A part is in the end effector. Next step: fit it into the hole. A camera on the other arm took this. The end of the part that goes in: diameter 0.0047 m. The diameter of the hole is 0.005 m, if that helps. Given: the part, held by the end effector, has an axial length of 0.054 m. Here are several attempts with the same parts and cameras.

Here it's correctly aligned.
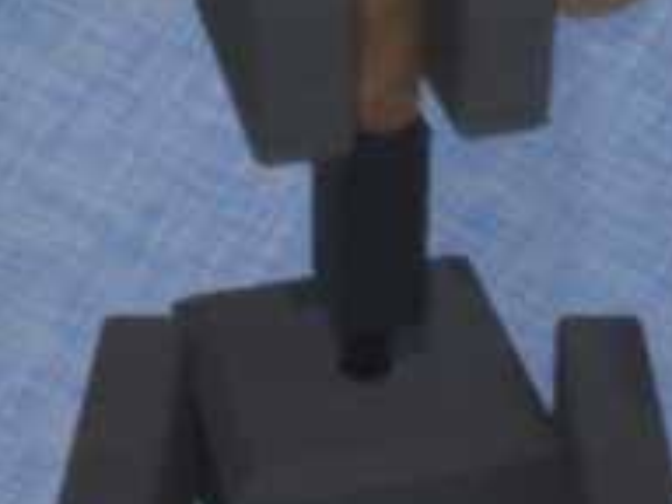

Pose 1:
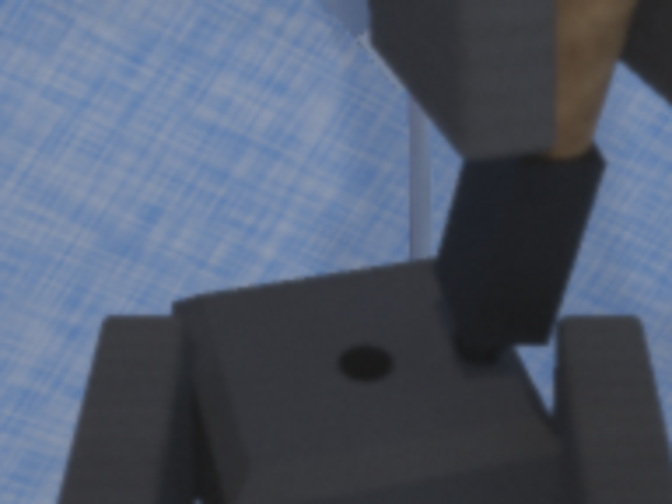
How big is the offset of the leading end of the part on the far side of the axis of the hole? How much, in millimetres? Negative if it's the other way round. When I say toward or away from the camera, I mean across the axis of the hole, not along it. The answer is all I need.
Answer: -1

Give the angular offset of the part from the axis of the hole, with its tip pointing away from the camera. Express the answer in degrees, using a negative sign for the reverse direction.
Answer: 2

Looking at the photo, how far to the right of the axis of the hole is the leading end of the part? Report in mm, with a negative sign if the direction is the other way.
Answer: 10

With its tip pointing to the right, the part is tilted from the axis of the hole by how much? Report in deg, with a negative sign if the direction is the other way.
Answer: -10
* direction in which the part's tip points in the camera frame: [-0.19, 0.85, 0.48]

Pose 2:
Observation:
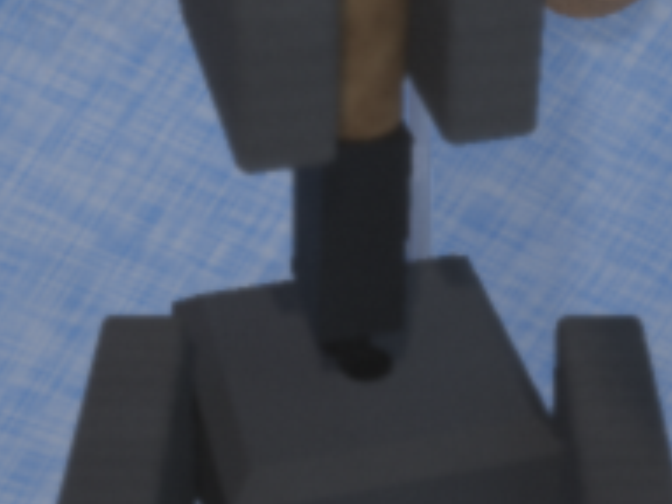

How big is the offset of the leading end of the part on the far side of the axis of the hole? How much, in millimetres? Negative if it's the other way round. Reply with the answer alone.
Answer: -1

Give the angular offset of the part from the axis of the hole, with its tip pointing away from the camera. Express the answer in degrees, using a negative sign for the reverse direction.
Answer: 0

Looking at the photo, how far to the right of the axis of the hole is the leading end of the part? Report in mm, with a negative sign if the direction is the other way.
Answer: -2

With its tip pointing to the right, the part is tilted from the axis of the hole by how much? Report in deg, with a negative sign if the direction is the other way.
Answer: -1
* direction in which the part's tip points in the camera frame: [-0.04, 0.89, 0.46]

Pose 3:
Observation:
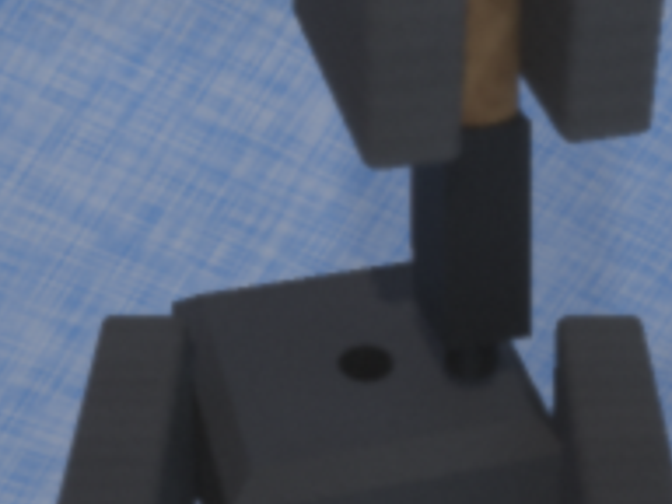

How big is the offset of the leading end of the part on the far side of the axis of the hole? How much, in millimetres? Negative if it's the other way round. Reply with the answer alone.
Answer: -2

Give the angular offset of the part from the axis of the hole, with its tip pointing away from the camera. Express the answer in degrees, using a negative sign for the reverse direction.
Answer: -11

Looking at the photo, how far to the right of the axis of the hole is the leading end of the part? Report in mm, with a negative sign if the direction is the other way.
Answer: 9

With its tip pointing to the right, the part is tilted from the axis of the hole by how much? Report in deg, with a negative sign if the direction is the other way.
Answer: 3
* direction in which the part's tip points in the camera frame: [0.02, 0.96, 0.28]

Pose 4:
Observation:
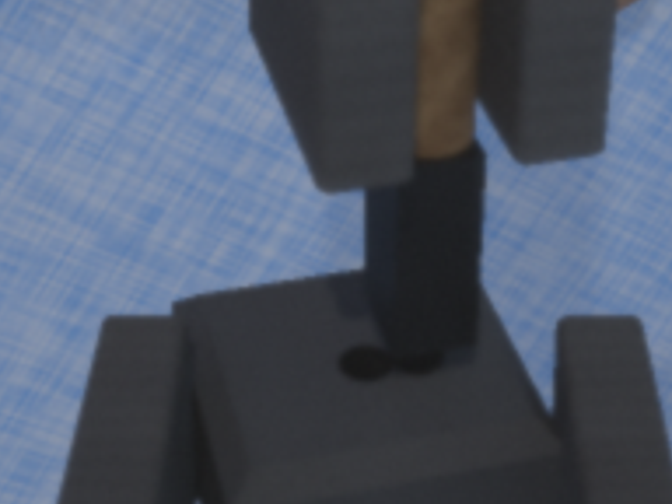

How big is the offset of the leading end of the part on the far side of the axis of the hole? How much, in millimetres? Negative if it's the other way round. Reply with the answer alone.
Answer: 1

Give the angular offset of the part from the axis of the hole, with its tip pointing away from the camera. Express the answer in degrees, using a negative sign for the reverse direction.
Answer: 0

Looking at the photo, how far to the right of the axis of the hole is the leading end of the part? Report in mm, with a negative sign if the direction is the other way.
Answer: 5

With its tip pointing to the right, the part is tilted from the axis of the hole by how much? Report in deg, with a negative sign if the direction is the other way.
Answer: 0
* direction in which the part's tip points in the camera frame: [-0.02, 0.89, 0.45]

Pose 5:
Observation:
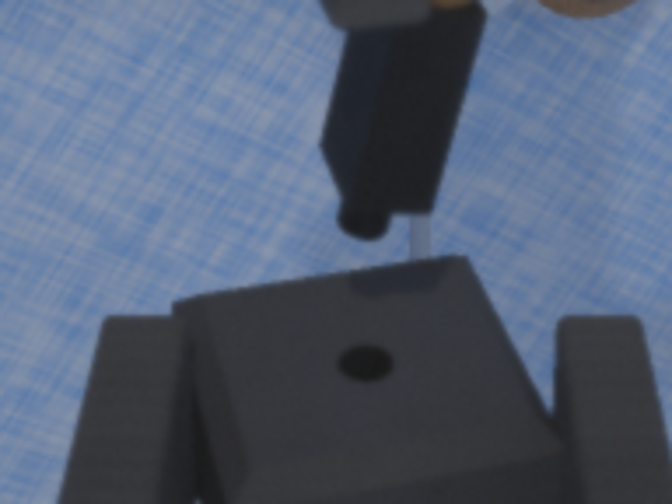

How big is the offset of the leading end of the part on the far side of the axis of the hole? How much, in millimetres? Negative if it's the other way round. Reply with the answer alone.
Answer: 2

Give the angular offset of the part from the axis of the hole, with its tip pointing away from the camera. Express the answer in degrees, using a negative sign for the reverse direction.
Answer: -1

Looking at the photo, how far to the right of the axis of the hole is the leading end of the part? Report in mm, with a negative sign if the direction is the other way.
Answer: -1

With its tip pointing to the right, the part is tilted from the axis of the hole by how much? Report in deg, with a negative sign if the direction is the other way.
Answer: -12
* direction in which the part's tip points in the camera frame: [-0.22, 0.88, 0.42]

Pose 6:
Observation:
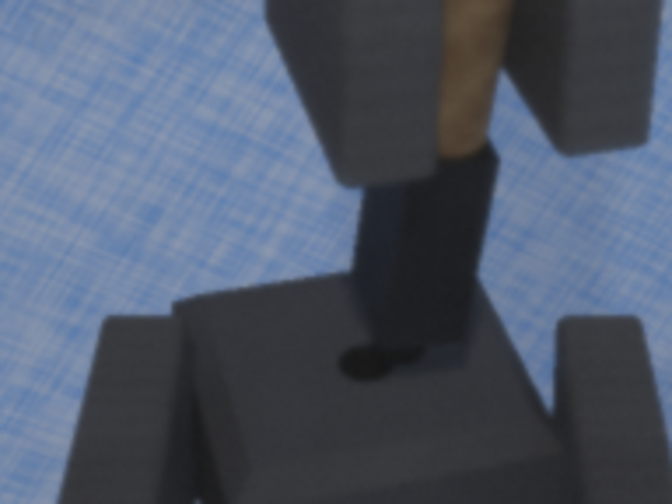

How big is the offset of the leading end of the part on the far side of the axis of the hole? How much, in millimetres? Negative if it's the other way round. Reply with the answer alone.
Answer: -1

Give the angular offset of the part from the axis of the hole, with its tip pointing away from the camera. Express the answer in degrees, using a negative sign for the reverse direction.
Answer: 3

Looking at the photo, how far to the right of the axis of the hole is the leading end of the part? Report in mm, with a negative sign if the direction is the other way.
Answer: 3

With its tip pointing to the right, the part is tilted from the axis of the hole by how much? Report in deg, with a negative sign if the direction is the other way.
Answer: -6
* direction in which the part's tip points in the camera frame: [-0.13, 0.86, 0.50]

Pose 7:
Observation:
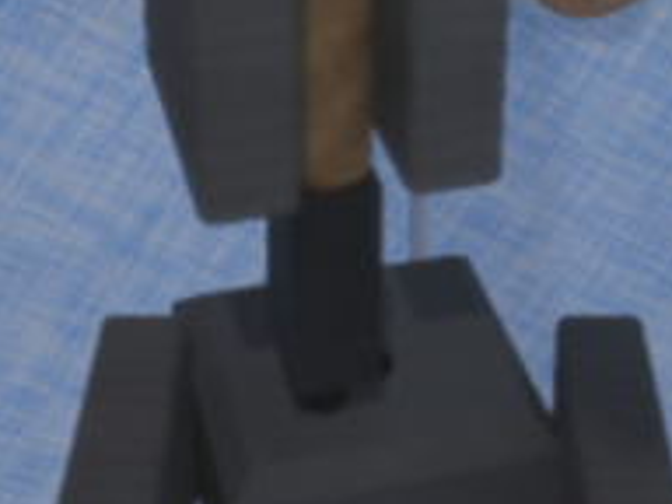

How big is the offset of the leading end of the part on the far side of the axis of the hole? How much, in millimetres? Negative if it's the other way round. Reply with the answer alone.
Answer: -5

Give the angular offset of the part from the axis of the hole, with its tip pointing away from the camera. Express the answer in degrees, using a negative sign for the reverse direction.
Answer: -1

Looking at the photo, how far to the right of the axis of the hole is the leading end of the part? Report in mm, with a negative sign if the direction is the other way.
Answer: -4

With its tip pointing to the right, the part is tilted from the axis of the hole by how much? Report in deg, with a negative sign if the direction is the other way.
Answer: 1
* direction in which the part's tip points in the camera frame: [-0.01, 0.90, 0.43]
